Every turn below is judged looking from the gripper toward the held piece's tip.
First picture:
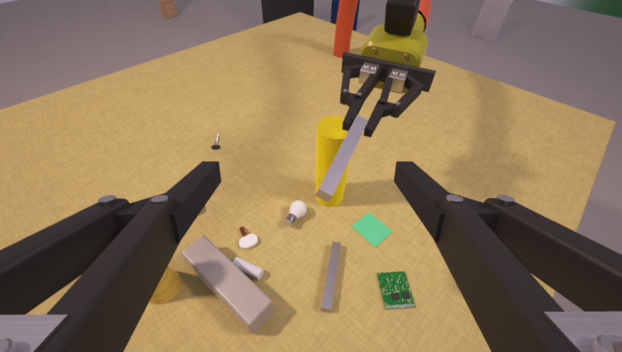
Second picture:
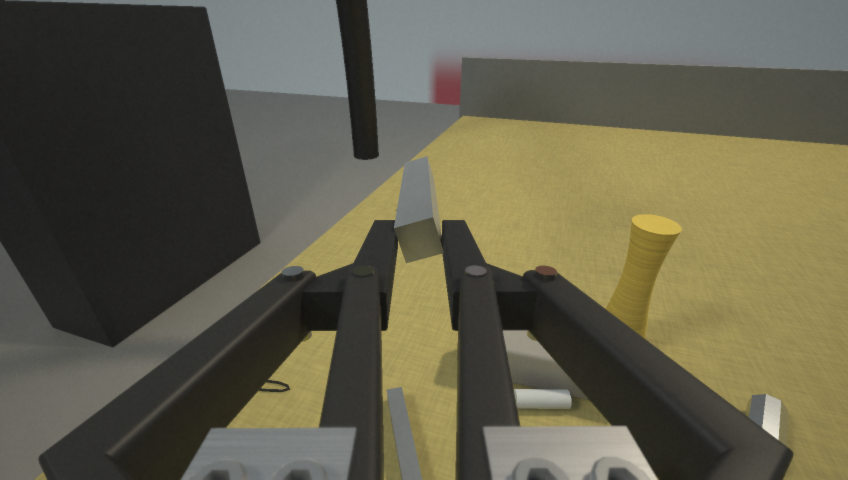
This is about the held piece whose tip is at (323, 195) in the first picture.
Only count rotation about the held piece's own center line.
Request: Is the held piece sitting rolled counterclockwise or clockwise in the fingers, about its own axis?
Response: Counterclockwise
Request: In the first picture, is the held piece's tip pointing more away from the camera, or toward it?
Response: Toward
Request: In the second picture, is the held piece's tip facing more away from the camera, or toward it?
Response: Away
